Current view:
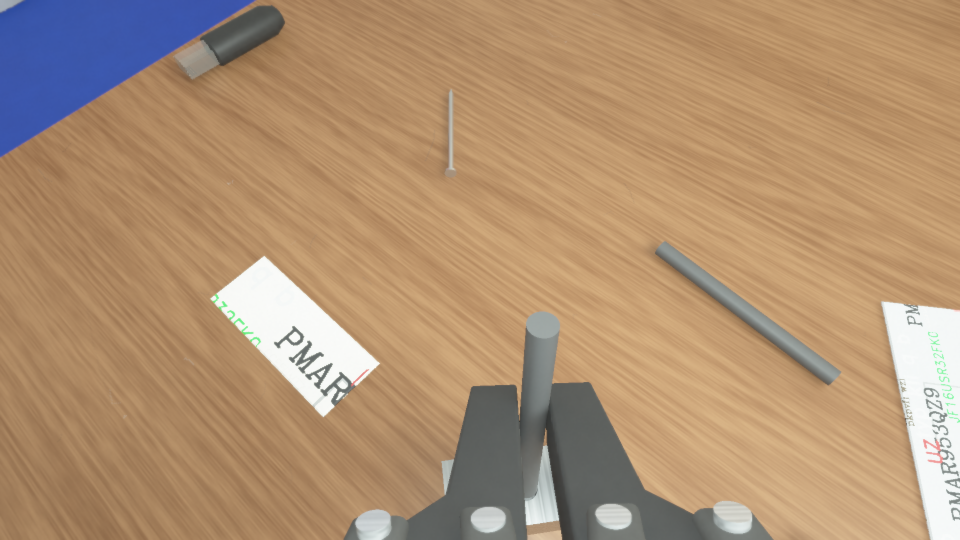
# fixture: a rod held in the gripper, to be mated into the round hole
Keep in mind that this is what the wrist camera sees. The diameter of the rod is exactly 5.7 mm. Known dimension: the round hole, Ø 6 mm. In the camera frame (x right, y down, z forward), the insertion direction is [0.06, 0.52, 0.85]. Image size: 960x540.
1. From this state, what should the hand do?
Swing the rod's back end 2 deg left and 12 deg down in the image, pivoting on its lower end. Then push it straight in.

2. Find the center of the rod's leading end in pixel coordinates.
(525, 486)

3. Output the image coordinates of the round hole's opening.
(525, 488)

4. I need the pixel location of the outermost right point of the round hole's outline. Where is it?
(537, 488)

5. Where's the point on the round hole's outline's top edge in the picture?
(525, 476)

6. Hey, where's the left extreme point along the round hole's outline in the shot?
(514, 488)

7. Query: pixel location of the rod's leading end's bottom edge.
(526, 498)

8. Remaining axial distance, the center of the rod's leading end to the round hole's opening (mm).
Can't tell exactly from nearly end-on: about 0 to 5 mm. A look from the side would settle it.

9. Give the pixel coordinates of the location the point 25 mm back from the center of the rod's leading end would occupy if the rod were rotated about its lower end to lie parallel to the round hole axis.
(526, 464)

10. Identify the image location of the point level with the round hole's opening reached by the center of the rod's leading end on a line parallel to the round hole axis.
(525, 488)
